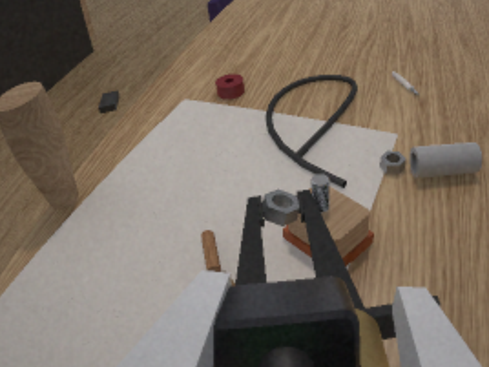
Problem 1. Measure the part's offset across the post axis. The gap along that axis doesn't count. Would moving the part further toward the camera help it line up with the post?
No
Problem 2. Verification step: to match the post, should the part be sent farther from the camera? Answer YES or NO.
YES
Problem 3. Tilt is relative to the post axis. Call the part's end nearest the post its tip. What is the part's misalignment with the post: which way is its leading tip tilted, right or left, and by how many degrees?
Left, 17 degrees
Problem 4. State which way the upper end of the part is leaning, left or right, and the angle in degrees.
Right, 17 degrees
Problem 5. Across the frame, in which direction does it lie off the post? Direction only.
left
